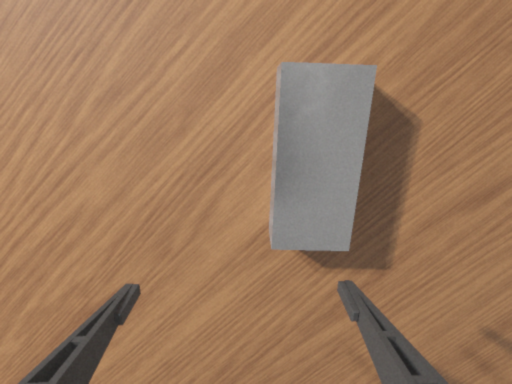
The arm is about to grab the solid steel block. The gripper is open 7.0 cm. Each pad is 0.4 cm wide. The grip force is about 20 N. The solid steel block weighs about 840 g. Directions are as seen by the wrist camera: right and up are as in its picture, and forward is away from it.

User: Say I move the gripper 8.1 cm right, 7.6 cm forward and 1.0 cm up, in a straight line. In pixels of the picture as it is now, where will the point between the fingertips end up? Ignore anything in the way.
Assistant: [375, 230]

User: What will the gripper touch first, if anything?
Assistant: The solid steel block

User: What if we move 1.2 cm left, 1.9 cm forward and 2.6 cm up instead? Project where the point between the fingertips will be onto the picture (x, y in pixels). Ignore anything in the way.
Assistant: [214, 210]

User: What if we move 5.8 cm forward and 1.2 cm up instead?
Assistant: [245, 230]
